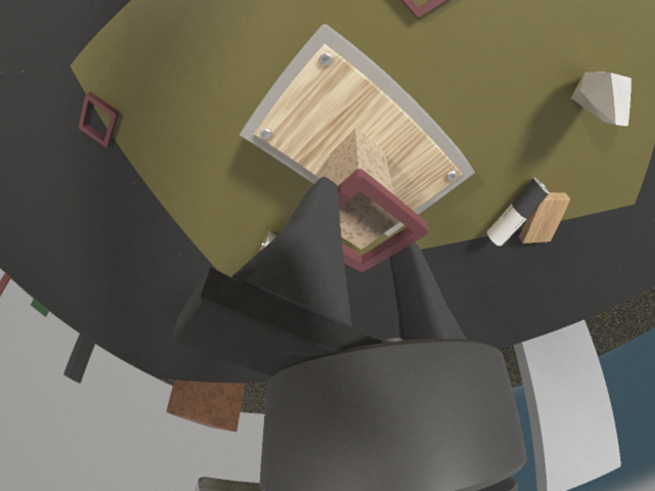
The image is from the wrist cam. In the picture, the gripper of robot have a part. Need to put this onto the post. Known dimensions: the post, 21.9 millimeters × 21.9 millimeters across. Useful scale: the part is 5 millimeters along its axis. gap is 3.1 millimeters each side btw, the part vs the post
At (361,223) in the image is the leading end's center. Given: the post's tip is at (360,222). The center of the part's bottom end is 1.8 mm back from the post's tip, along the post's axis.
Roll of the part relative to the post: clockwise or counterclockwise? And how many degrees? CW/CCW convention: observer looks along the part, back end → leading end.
0.2 degrees clockwise
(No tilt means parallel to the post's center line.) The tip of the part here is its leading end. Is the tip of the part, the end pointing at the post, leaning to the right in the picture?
Yes
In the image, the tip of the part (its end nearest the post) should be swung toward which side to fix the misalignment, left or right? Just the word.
left
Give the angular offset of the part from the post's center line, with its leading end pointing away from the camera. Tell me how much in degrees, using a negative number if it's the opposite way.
-3.8
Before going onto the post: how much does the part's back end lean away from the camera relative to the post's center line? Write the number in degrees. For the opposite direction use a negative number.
3.8
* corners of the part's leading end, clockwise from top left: (294,224), (359,166), (428,223), (361,263)
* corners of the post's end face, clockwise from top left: (321,224), (359,190), (399,221), (361,249)
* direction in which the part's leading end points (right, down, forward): [0.08, -0.77, 0.63]
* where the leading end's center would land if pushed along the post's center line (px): (361,220)
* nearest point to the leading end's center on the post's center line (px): (360,225)
